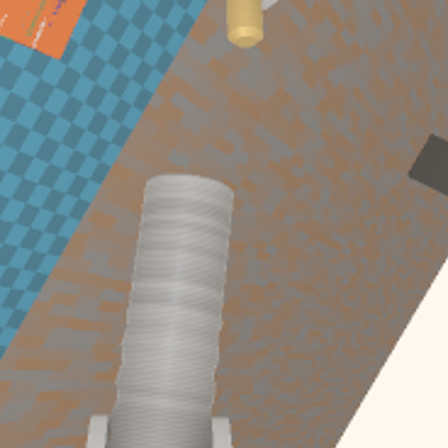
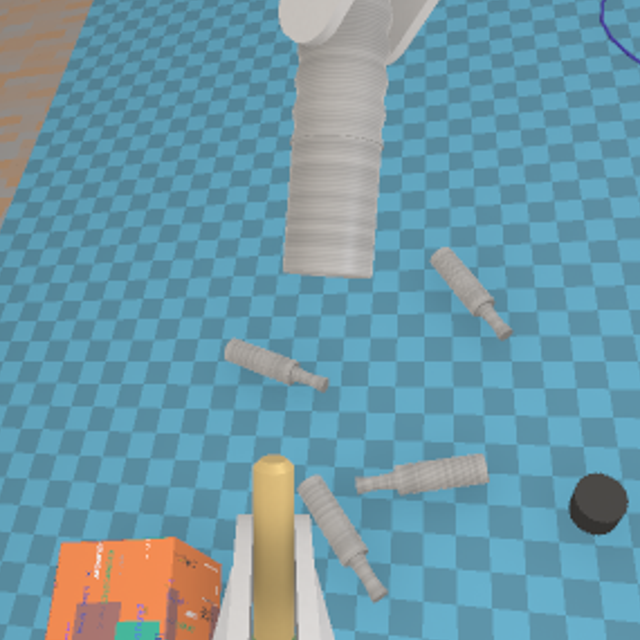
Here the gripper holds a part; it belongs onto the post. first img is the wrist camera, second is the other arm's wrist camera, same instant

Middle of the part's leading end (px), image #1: (189, 187)
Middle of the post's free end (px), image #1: (246, 42)
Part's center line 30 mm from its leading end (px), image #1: (162, 410)
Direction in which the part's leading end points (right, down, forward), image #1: [0.12, -0.94, 0.33]
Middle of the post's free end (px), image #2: (273, 459)
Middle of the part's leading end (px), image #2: (327, 275)
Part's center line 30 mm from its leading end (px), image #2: (342, 60)
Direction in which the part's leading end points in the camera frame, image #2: [-0.07, 1.00, -0.01]
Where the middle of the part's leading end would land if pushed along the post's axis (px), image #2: (325, 444)
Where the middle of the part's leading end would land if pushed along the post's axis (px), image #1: (186, 38)

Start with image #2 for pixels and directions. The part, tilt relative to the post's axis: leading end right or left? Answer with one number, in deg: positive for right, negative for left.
-4

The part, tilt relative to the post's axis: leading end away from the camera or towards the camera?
Towards

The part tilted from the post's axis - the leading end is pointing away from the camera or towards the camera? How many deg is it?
Towards, 7°

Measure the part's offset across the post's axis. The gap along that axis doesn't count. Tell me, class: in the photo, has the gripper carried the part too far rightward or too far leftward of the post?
It has carried it too far rightward.

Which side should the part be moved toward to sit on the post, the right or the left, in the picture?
left

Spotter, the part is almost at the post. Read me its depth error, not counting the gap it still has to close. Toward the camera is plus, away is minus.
-6 mm

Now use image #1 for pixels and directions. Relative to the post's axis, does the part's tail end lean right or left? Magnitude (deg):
Left, 8°

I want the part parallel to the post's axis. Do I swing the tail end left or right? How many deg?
Right, 8°
